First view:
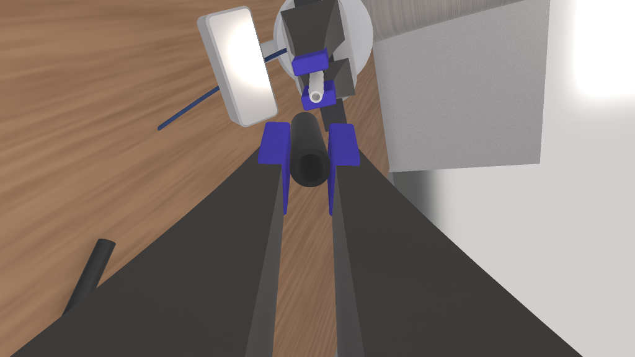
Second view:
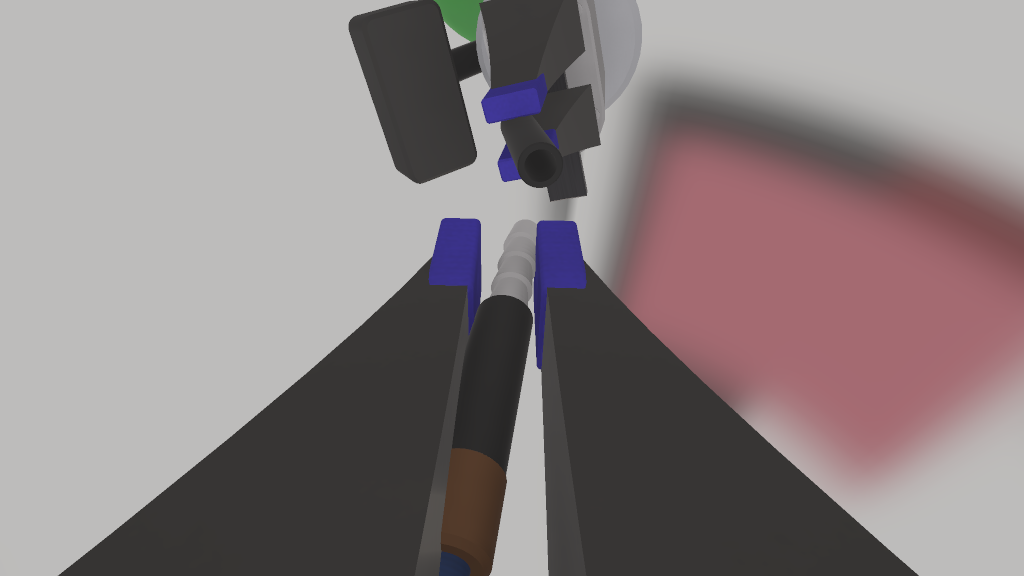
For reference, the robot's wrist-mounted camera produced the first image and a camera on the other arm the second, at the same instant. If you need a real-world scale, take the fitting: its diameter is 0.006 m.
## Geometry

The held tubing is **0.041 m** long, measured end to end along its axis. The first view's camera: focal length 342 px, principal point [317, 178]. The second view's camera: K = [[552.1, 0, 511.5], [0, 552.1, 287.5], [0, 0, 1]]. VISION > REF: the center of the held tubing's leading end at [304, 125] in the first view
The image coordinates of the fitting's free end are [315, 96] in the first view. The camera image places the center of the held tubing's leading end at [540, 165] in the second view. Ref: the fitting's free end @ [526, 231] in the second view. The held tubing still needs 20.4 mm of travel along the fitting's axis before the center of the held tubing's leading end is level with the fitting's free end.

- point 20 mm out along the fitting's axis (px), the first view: [315, 121]
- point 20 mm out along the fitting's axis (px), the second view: [537, 183]
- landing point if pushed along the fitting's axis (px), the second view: [528, 212]
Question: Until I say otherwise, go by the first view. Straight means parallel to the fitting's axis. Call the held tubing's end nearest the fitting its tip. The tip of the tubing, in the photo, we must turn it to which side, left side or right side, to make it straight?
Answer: right
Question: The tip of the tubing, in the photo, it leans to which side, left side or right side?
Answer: left
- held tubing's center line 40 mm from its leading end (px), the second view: [518, 126]
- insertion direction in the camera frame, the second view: [-0.14, 0.56, -0.82]
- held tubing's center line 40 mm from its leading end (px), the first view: [310, 166]
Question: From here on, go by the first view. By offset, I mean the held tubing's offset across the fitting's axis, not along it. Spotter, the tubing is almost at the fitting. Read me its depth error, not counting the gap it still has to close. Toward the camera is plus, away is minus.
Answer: -1.4 mm
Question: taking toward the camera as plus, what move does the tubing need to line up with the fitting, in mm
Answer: +1.4 mm
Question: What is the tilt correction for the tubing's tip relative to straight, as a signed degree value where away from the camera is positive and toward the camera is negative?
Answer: -15.2°
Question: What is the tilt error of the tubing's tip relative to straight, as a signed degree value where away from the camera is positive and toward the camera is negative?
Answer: +15.2°
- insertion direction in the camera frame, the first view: [0.01, -0.60, 0.80]
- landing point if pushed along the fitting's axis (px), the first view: [306, 99]
